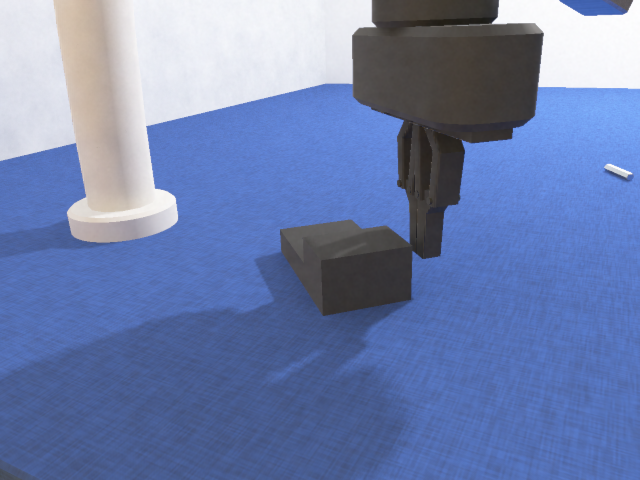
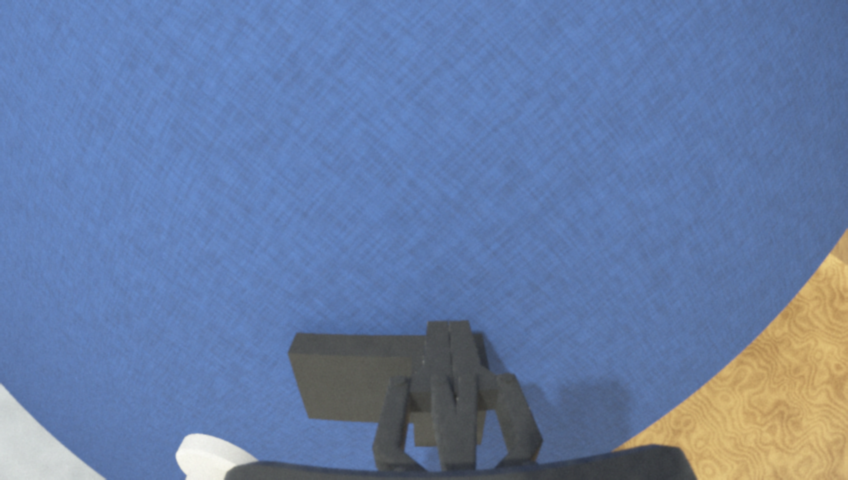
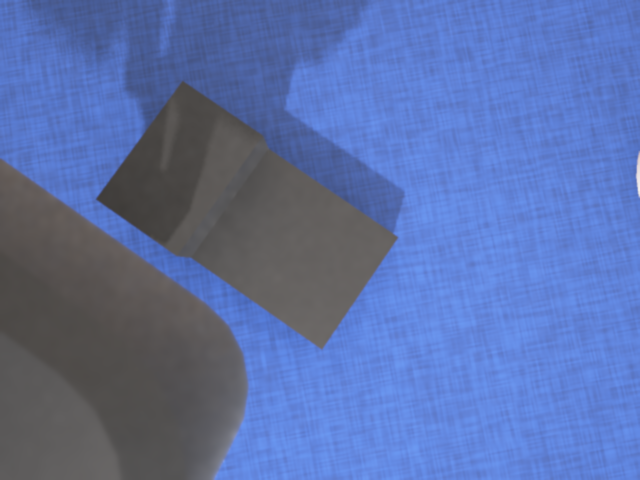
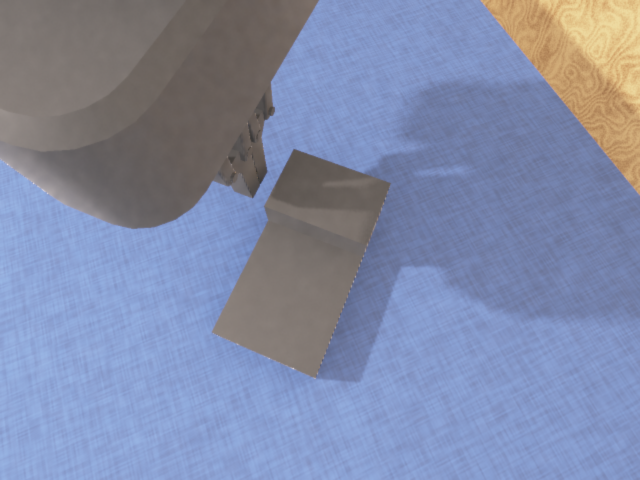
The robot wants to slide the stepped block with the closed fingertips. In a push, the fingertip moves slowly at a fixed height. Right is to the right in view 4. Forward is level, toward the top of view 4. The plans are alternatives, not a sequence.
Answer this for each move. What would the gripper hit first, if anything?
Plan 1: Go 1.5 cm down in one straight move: Nothing
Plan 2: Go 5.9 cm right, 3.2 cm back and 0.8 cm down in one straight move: The stepped block
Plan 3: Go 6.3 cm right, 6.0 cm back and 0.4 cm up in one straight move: The stepped block
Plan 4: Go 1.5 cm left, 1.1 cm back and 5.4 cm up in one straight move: Nothing
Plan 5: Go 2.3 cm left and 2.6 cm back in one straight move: Nothing
